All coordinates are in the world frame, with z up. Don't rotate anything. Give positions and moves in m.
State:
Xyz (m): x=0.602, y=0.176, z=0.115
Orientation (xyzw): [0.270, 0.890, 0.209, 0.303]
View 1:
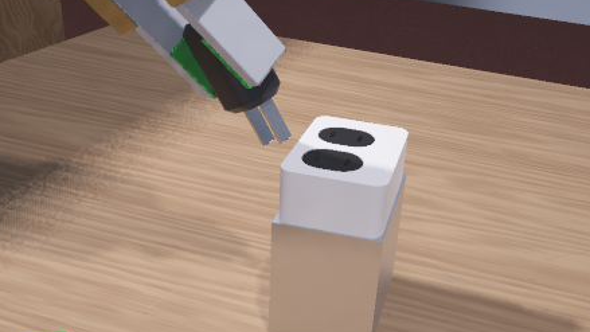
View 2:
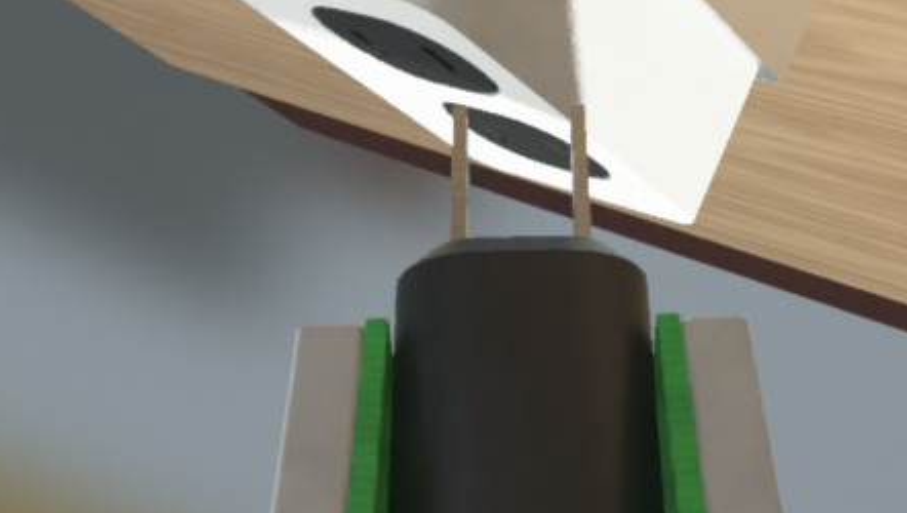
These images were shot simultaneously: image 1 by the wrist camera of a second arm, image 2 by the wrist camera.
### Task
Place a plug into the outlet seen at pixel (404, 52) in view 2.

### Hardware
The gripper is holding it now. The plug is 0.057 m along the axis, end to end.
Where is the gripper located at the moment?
x=0.602, y=0.176, z=0.115

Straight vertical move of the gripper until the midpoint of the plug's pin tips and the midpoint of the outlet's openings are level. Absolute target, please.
x=0.602, y=0.176, z=0.110

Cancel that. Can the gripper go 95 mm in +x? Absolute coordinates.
x=0.697, y=0.176, z=0.115
